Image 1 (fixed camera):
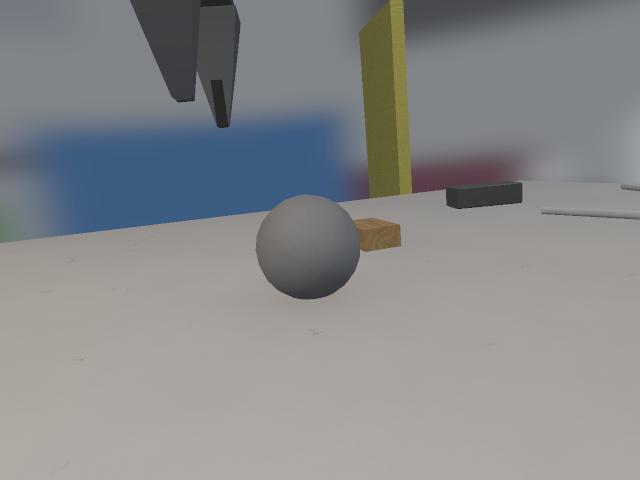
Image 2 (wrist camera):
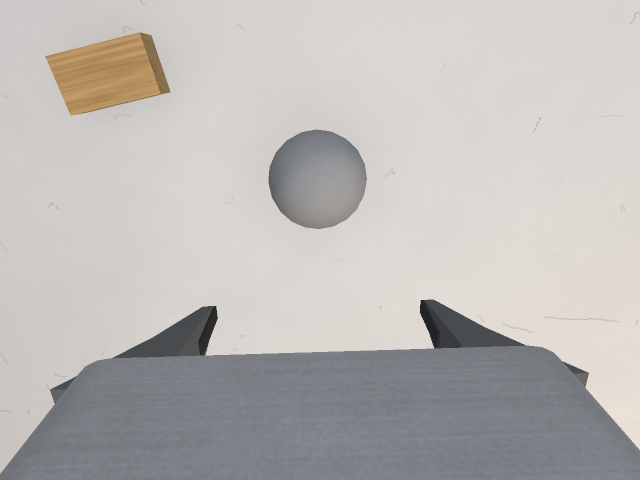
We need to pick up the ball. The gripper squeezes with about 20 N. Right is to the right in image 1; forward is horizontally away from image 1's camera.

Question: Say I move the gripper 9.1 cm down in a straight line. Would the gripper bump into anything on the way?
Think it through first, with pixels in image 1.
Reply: Path of the gripper's tip: (208, 117) to (240, 331)
Height above the table: 7.8 cm to -1.3 cm
After 7.9 cm, a finger hits the table at (216, 345).
Answer: Yes.
